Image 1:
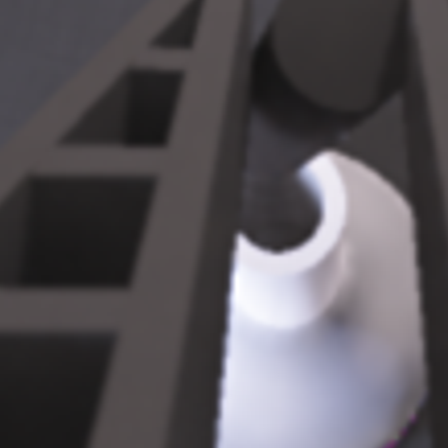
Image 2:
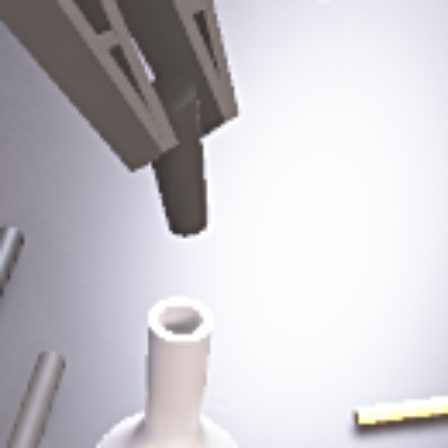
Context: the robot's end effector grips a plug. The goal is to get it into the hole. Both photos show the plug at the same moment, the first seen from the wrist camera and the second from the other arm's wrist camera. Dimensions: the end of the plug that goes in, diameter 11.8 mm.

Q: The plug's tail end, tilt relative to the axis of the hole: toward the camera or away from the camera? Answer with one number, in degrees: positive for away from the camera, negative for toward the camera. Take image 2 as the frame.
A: -6
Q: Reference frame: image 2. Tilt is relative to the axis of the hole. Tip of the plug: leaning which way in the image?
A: Right
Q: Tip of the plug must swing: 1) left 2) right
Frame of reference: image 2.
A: 1
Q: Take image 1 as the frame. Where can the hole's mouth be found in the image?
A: [278, 203]
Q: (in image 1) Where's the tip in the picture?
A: [270, 132]
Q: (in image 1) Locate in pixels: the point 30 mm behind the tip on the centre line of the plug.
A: [329, 55]
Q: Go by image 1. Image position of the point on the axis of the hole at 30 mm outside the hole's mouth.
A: [270, 134]
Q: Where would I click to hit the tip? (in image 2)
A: [188, 222]
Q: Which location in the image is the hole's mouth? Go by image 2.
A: [181, 319]
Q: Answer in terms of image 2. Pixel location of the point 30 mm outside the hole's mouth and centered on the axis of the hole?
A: [188, 226]
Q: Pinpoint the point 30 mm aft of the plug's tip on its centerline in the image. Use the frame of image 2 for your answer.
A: [170, 119]
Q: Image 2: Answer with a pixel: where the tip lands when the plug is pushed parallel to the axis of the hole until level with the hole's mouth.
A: [180, 319]
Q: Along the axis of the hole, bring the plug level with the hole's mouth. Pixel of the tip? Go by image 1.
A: [278, 204]
